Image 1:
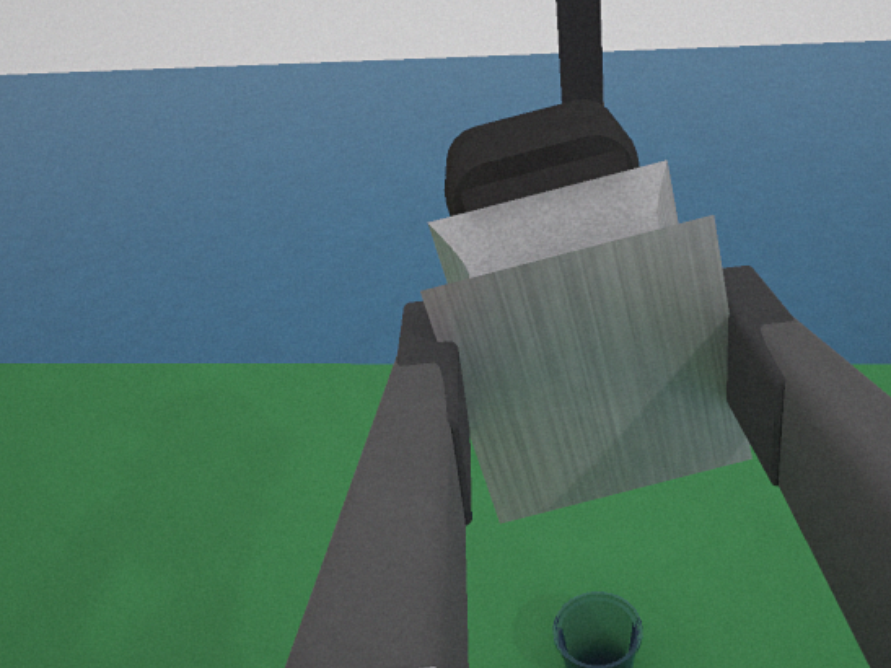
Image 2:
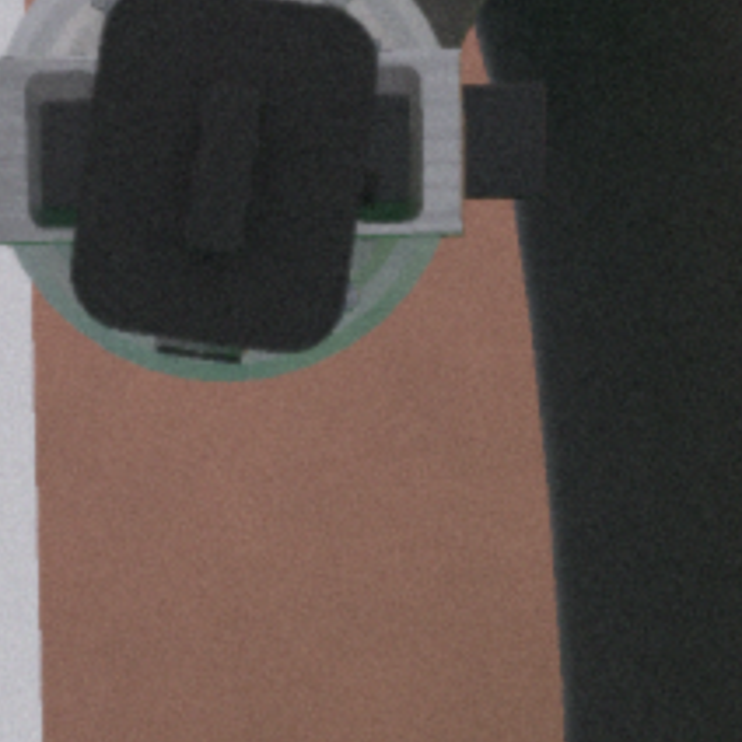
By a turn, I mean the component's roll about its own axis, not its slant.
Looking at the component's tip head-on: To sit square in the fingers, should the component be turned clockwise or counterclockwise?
counterclockwise
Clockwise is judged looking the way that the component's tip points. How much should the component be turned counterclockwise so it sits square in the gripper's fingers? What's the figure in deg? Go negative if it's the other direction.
-9
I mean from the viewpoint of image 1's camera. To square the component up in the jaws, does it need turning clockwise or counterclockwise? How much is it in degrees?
9 degrees clockwise
